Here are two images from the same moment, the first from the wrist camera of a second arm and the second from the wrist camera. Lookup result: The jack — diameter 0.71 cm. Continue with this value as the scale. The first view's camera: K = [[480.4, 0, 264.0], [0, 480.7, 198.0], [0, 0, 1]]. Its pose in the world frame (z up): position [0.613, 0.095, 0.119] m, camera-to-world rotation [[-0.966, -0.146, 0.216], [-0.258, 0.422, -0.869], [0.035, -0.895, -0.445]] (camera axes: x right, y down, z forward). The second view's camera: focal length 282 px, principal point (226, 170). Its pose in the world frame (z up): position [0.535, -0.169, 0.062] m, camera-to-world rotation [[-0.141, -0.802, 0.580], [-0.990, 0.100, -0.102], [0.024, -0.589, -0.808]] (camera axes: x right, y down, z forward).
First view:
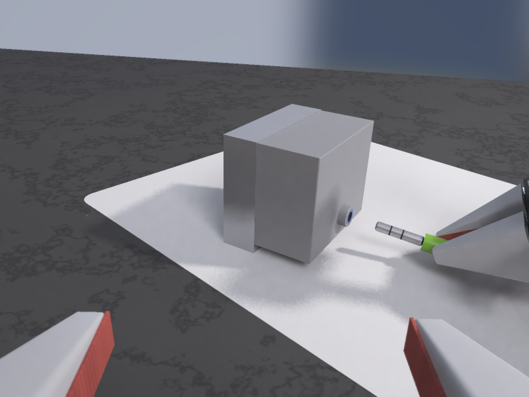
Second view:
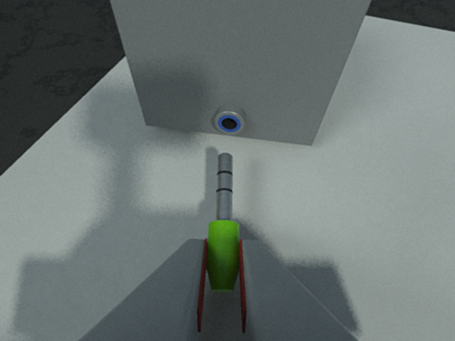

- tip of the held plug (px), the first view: (375, 225)
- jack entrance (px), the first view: (349, 216)
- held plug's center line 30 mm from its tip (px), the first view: (423, 241)
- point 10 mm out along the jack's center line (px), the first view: (364, 221)
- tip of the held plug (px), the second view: (225, 155)
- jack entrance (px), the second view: (229, 123)
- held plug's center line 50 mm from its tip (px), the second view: (222, 284)
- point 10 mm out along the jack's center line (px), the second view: (226, 140)
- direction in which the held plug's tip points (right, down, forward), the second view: [0.02, -0.87, 0.49]
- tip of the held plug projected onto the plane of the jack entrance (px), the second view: (230, 125)
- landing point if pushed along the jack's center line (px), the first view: (350, 217)

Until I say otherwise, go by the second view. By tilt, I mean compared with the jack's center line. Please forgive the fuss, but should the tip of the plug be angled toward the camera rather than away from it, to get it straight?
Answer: No

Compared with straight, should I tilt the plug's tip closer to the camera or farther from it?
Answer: Farther from the camera.

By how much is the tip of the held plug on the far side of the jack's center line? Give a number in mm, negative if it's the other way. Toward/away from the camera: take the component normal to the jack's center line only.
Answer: 1

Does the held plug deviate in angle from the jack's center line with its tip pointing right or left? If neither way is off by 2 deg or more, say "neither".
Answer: left
